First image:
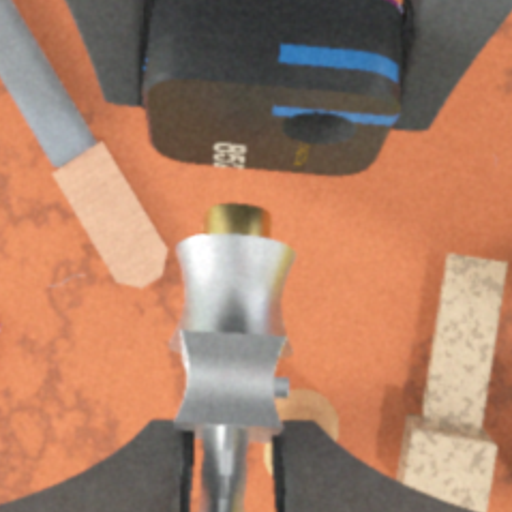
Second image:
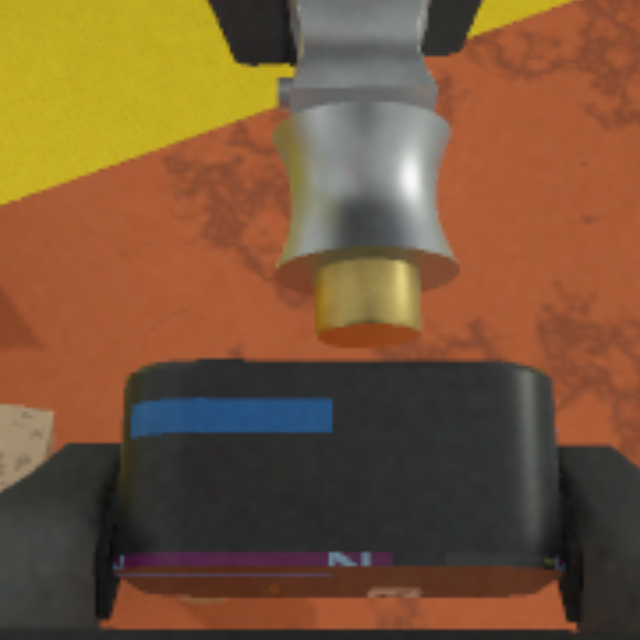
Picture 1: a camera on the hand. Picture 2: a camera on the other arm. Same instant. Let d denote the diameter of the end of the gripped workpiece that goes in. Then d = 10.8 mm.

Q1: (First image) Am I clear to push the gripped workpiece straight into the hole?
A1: Not yet. Move the gripped workpiece 1.1 cm to the right and 1.5 cm nearer to the camera. Then push it straight in.
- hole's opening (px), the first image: (318, 128)
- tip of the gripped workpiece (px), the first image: (237, 213)
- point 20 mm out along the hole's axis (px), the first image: (311, 260)
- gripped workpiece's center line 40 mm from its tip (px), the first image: (223, 477)
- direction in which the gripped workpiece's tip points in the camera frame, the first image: [0.06, -0.94, 0.33]
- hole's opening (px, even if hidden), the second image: (254, 390)
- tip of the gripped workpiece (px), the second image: (368, 336)
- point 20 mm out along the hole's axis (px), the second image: (259, 177)
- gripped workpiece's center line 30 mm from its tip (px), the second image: (359, 65)
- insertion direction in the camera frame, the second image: [0.00, 0.92, -0.39]
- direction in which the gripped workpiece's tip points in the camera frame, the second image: [0.02, 0.92, -0.39]
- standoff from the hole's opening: 0.9 cm
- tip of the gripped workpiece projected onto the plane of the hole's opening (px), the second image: (369, 424)
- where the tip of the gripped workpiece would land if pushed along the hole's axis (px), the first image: (242, 162)
